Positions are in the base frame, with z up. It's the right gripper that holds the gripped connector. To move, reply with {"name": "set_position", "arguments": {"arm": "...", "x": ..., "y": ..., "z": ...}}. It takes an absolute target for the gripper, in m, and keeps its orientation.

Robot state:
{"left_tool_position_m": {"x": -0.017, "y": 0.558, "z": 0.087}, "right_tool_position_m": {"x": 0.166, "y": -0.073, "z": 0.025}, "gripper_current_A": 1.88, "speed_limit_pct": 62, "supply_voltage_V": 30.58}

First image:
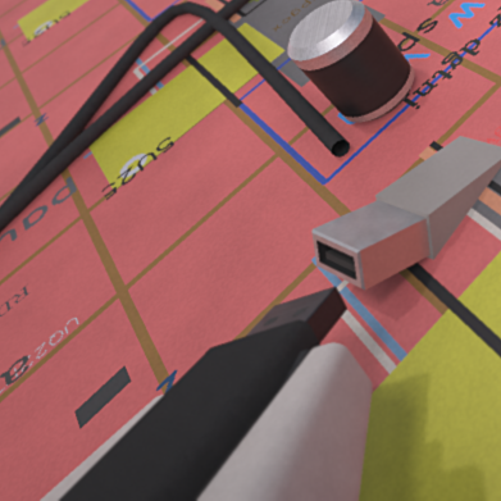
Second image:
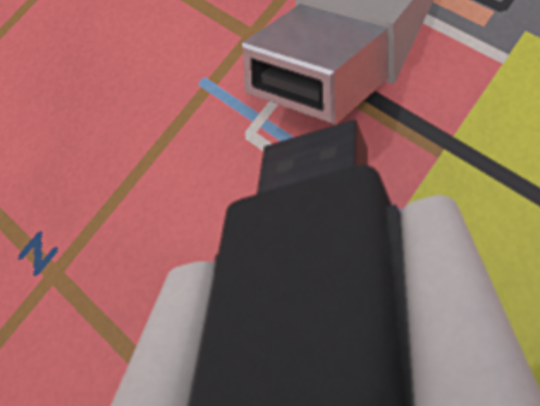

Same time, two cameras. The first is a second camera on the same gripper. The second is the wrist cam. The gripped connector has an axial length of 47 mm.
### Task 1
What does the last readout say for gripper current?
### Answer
1.88 A

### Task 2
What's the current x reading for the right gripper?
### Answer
0.166
